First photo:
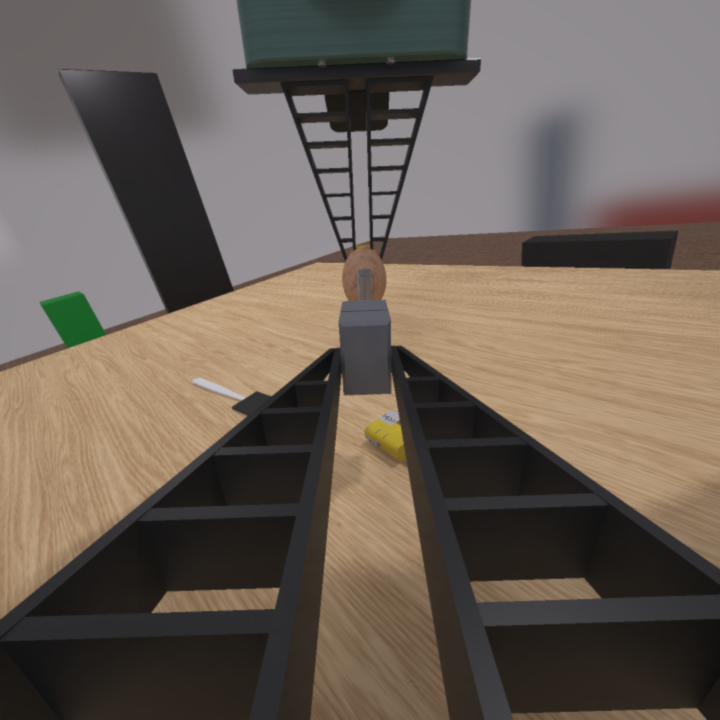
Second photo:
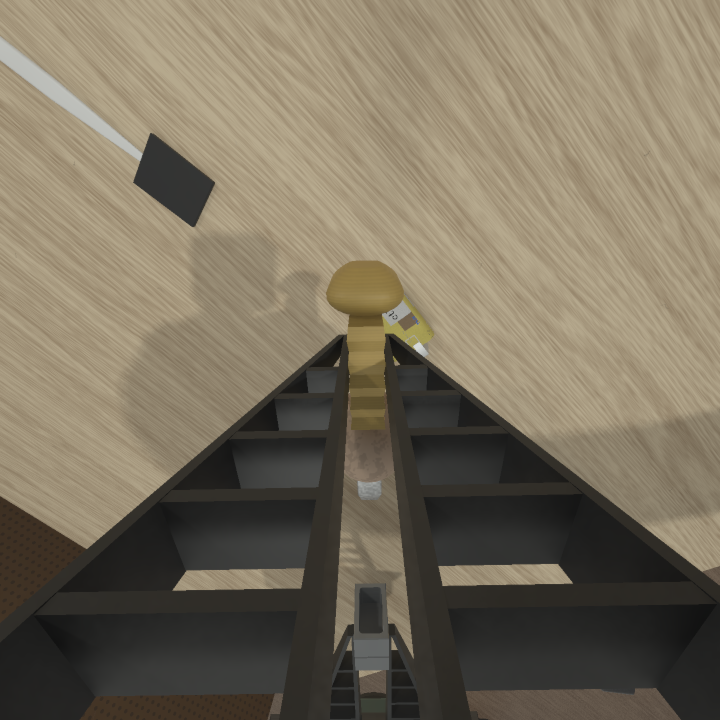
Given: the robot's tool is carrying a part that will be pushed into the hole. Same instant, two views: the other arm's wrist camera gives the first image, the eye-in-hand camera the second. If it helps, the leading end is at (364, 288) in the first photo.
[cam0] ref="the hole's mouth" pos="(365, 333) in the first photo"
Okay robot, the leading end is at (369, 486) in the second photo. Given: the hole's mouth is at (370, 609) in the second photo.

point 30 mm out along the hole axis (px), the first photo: (364, 309)
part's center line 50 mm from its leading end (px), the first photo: (363, 271)
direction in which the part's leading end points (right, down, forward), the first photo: [0.01, 0.41, -0.91]
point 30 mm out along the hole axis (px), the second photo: (369, 562)
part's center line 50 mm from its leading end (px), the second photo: (366, 356)
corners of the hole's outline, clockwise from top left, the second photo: (359, 587), (381, 587), (383, 633), (358, 633)
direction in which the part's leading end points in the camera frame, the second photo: [0.02, 0.91, 0.42]
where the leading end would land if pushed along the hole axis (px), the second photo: (372, 609)
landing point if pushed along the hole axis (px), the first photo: (367, 331)

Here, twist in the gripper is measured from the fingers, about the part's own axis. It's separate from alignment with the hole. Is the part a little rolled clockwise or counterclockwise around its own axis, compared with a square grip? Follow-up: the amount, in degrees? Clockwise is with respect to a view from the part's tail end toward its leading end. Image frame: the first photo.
0°

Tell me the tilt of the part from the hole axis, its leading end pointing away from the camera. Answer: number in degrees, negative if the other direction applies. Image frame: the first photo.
+1

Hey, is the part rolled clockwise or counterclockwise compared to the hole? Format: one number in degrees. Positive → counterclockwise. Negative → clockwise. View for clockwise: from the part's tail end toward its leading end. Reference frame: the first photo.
0
